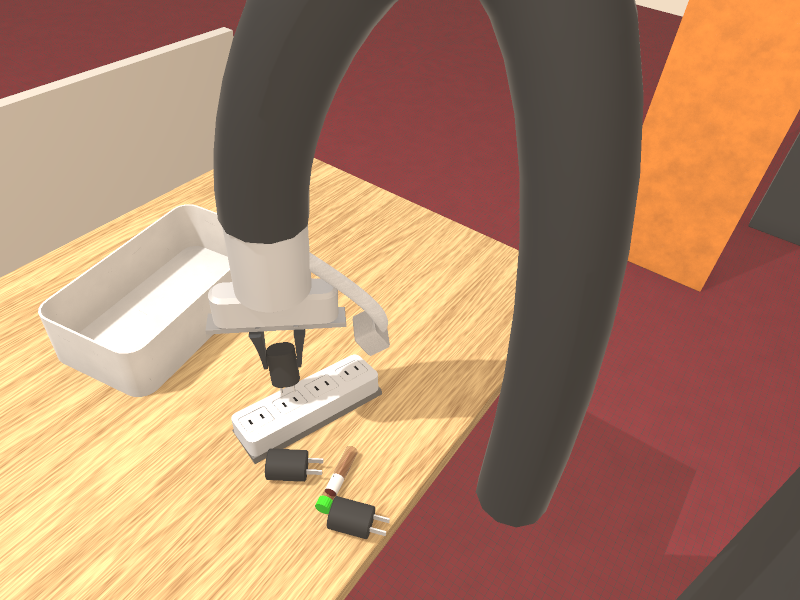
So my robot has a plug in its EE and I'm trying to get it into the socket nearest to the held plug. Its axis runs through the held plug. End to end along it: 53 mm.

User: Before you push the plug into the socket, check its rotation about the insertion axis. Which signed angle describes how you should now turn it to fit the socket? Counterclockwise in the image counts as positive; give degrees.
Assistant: +30.6°
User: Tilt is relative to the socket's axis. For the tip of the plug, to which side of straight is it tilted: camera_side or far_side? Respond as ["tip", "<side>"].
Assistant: ["tip", "camera_side"]
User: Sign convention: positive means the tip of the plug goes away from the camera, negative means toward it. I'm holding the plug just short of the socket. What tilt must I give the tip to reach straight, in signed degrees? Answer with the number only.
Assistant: 8.0
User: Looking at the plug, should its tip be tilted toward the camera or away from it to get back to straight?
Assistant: away
